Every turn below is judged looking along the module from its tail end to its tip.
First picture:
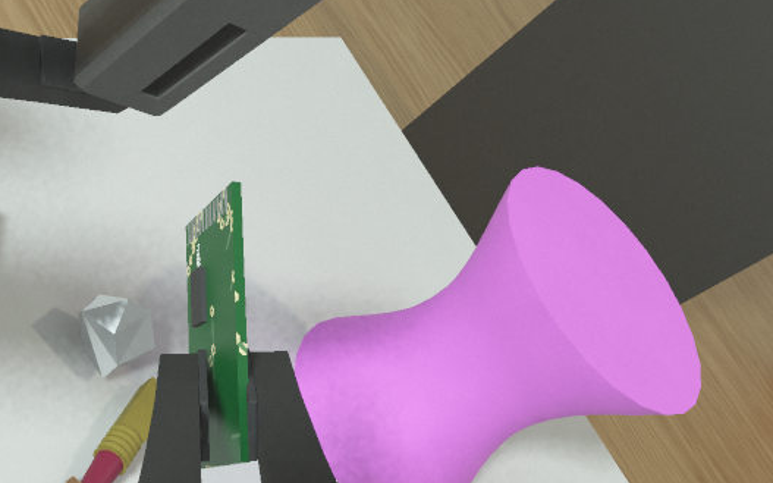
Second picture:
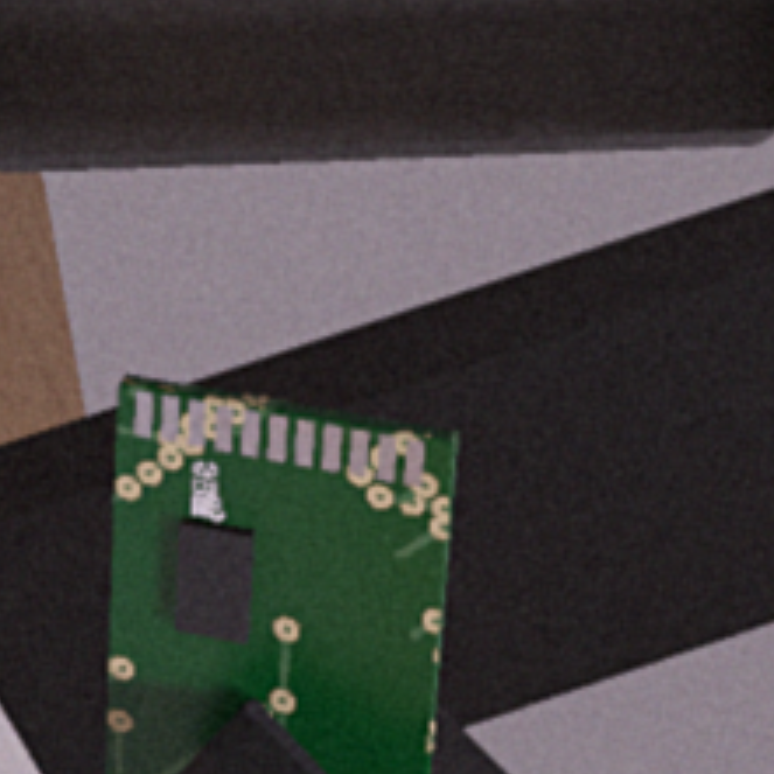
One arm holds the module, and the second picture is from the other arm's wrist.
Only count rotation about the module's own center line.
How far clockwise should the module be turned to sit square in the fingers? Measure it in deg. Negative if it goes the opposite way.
-17
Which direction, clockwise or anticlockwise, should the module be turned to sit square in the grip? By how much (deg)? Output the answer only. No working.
17° anticlockwise
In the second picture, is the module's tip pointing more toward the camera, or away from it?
toward
